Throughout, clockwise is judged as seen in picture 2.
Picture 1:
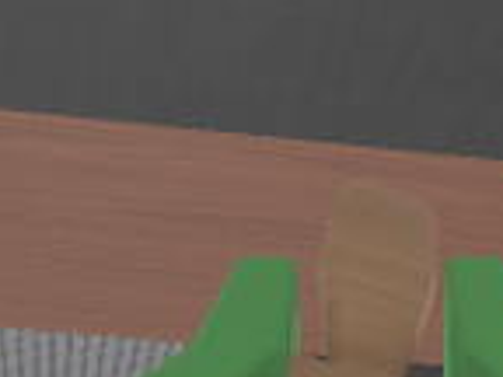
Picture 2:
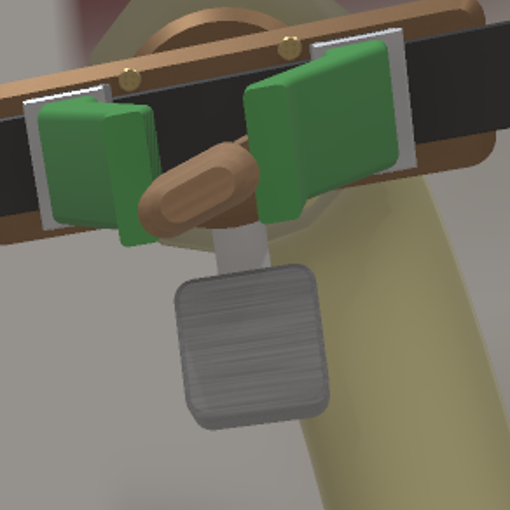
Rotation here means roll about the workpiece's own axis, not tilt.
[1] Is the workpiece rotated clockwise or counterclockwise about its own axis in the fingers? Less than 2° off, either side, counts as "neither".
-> counterclockwise
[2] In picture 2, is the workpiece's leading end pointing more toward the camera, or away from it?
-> toward
